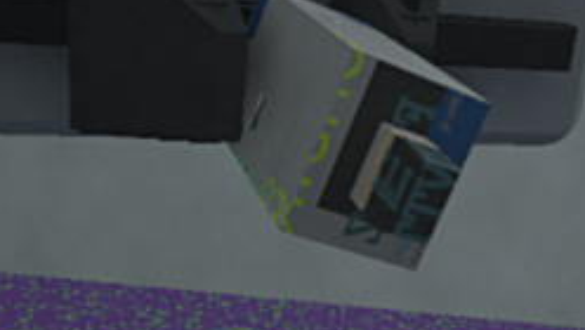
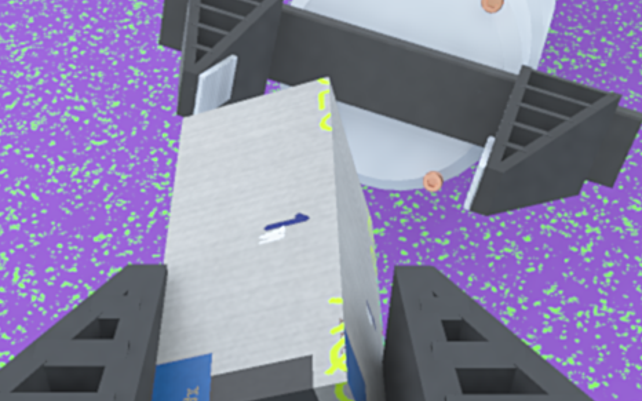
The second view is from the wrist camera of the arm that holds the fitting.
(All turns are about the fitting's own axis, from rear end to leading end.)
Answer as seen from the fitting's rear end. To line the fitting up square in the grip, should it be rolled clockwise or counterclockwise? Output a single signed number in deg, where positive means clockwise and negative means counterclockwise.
+18

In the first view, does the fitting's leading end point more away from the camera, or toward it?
Toward

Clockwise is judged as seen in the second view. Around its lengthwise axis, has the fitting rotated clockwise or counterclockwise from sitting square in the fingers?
Counterclockwise
